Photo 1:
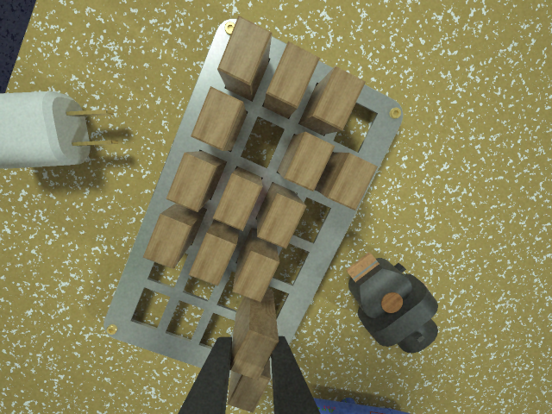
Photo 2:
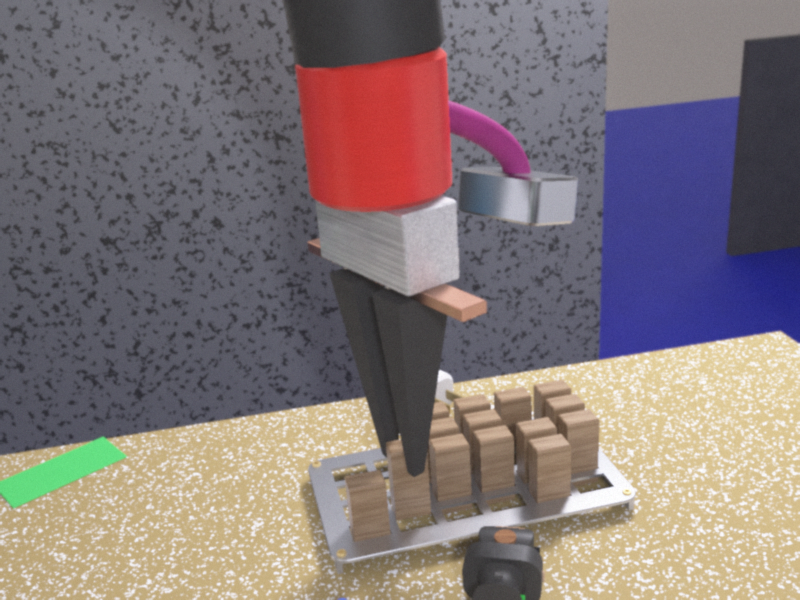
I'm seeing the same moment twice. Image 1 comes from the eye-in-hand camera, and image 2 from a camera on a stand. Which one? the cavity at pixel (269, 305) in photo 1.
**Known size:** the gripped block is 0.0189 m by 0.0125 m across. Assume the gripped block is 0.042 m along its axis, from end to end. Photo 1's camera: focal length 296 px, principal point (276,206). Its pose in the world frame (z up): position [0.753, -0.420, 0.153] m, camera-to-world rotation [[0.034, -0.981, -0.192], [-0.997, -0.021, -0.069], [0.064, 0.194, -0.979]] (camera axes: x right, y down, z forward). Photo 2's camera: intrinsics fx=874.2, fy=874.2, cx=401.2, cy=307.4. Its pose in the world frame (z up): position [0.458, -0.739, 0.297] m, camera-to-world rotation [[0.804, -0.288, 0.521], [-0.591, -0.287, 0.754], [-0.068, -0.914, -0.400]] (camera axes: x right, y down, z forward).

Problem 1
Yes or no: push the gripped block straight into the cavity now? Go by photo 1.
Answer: No. Shift the gripped block 7.7 mm right and 2.9 mm to the far side. Then push it straight in.
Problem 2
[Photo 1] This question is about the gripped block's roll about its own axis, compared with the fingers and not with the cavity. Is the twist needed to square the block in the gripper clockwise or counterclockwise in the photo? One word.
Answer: counterclockwise
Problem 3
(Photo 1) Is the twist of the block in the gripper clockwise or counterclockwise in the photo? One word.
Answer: clockwise
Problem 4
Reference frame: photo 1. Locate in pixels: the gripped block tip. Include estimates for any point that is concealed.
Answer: (254,301)
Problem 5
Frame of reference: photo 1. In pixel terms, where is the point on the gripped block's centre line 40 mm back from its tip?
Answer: (253,353)
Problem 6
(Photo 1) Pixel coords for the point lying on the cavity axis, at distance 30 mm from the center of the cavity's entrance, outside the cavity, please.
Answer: (272,342)
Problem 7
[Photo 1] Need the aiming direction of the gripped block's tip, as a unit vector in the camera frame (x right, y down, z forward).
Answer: [-0.06, -0.19, 0.98]
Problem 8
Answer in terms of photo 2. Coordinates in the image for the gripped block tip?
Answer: (411,511)
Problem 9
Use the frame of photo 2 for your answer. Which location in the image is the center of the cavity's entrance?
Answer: (416,520)
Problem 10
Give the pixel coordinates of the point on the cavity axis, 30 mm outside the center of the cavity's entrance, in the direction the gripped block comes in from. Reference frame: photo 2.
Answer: (412,472)
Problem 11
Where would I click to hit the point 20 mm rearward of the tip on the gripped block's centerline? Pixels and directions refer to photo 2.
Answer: (408,480)
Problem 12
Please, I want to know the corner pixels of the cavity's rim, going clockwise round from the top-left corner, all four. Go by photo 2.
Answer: (394,516), (431,508), (438,524), (400,532)
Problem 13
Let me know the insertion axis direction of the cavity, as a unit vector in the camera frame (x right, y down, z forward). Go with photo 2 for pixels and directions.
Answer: [0.07, 0.91, 0.40]
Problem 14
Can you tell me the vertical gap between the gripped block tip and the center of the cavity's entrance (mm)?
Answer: 0.2 mm
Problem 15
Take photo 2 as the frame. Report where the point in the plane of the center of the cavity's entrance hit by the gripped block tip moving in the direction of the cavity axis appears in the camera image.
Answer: (411,511)
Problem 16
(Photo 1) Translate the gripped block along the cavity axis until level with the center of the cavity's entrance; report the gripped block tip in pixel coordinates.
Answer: (254,301)
